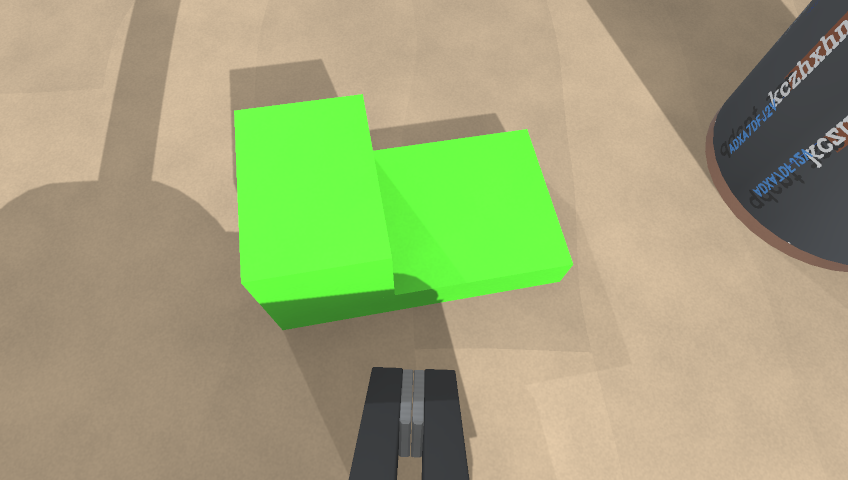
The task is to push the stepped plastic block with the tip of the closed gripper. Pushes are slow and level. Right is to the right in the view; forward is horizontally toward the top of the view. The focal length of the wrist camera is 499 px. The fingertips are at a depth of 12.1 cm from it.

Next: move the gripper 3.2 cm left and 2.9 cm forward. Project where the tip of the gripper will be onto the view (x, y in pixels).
(295, 272)

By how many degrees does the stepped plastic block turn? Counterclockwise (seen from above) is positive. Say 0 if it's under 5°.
-20
